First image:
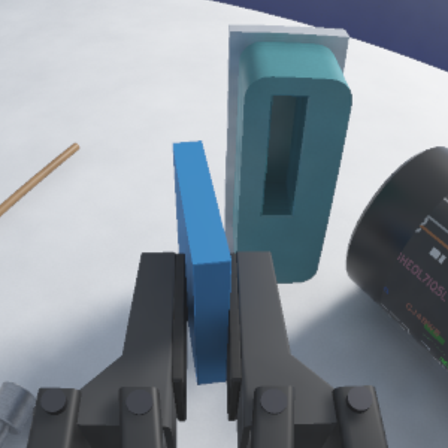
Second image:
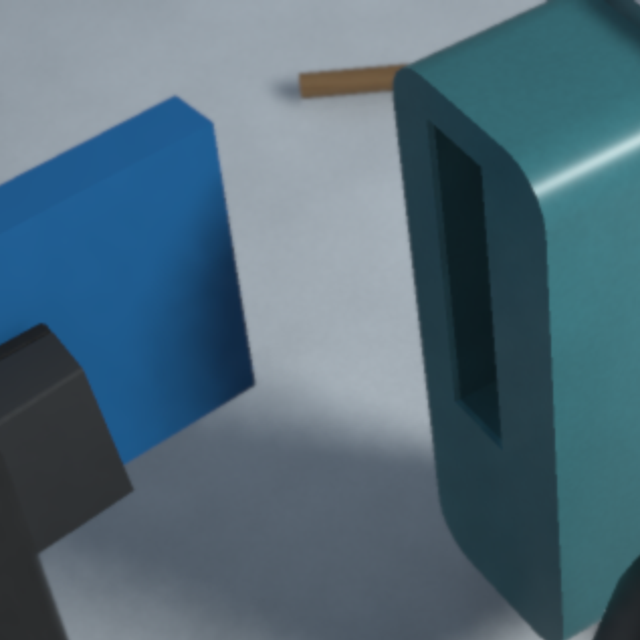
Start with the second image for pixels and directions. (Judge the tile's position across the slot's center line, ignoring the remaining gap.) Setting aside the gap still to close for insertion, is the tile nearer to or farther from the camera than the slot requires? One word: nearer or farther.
farther
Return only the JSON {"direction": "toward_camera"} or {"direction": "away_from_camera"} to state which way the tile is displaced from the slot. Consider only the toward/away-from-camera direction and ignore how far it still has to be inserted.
{"direction": "away_from_camera"}
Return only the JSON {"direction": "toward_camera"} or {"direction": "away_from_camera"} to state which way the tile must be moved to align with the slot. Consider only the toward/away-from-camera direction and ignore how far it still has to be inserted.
{"direction": "toward_camera"}
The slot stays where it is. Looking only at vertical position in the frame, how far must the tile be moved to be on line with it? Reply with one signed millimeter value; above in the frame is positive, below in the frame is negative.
-17.0 mm
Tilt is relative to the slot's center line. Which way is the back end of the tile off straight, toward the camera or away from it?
Toward the camera, by 7°.
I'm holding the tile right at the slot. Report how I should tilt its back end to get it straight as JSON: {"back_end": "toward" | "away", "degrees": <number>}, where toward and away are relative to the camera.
{"back_end": "away", "degrees": 7}
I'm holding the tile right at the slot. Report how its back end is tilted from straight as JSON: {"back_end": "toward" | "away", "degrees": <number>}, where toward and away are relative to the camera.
{"back_end": "toward", "degrees": 7}
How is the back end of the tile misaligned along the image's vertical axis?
Tilted down
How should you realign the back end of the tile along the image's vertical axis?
Tilt it up
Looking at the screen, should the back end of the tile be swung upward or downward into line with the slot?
upward
